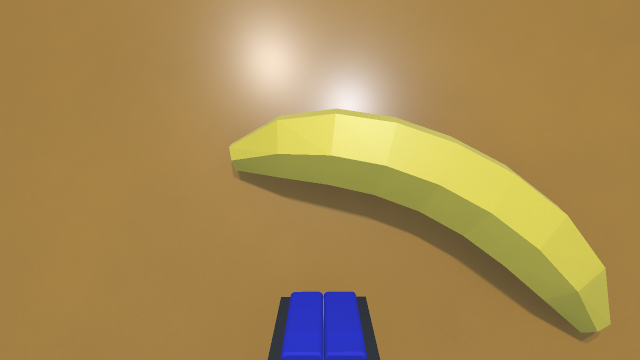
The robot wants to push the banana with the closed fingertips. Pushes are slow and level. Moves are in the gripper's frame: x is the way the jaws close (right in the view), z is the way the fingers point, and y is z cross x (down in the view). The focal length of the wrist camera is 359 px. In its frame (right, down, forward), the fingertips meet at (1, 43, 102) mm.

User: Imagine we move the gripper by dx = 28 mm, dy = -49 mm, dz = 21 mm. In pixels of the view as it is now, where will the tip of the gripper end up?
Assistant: (411, 151)

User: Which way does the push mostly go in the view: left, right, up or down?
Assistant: up

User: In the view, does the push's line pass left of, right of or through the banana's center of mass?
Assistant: Left of it

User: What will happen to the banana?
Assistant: It slides, and turns clockwise by about 25° (seen from above).
